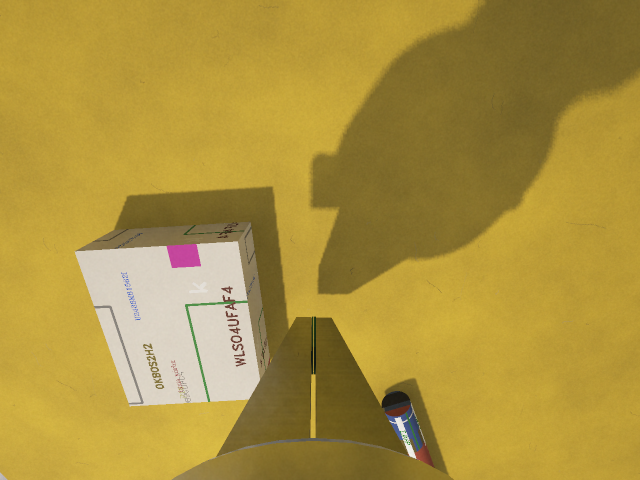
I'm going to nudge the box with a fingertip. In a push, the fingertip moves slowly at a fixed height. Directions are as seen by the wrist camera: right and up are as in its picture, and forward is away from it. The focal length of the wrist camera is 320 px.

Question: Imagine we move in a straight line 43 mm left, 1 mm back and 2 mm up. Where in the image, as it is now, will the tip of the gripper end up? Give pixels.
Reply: (216, 325)

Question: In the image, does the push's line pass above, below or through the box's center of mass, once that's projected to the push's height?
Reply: Through it

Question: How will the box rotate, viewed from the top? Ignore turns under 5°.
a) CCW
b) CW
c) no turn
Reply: c
